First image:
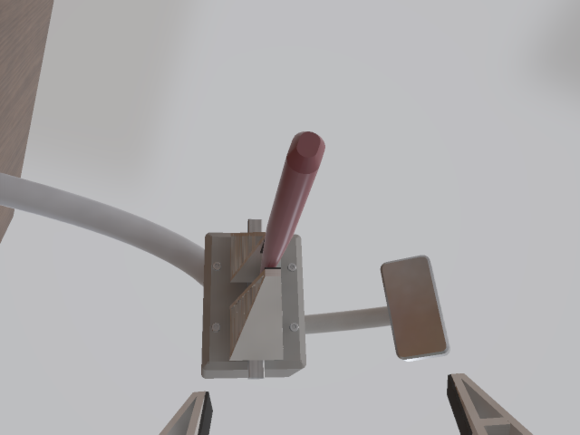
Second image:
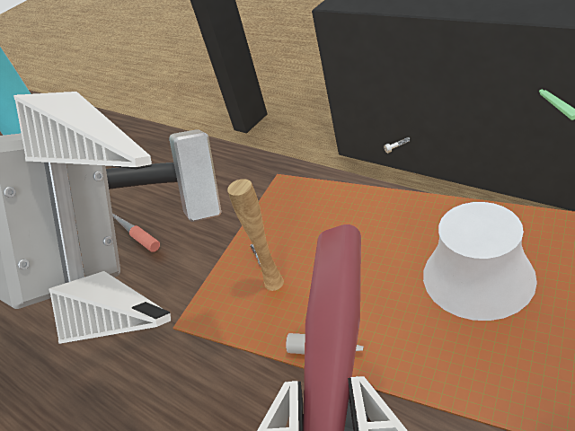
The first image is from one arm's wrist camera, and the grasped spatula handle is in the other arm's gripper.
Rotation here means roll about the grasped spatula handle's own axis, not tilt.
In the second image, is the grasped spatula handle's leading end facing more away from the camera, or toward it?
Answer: Away
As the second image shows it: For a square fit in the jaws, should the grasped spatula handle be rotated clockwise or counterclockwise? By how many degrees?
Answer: Clockwise, 19°
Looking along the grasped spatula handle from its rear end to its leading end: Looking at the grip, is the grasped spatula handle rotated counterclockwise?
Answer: Yes
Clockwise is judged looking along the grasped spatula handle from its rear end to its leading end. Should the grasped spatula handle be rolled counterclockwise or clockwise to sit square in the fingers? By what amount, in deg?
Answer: Clockwise, 19°
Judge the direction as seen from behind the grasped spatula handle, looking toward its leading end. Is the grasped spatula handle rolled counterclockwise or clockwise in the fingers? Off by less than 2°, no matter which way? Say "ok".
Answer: Counterclockwise
